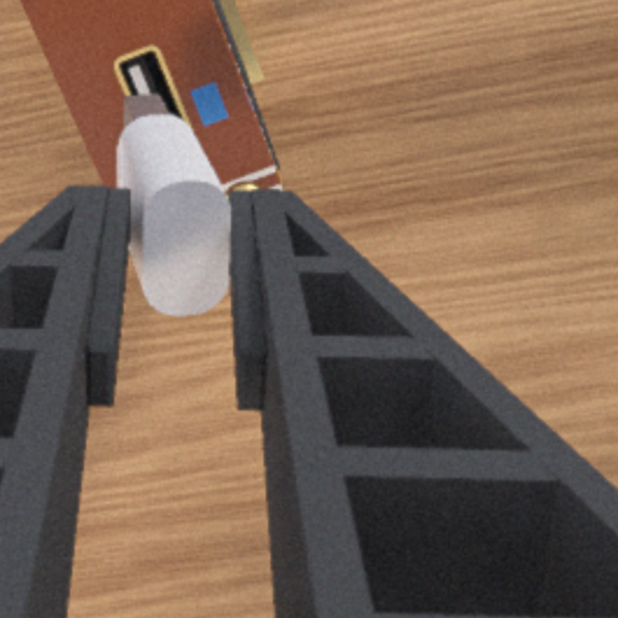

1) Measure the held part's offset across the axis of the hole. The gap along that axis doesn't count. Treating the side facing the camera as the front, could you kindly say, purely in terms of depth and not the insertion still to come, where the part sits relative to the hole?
Behind it
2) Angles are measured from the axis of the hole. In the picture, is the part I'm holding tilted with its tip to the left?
Yes
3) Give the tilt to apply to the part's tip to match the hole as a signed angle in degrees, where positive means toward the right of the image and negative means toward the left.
+6.6°
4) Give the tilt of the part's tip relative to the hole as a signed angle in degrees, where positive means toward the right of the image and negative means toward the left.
-6.6°
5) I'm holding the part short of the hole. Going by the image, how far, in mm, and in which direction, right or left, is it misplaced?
2.0 mm, left
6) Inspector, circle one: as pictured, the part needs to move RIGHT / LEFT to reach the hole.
Right
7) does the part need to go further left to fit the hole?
no
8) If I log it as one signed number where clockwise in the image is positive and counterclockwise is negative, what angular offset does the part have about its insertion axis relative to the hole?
22.1°
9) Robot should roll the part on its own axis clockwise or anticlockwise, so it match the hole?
anticlockwise
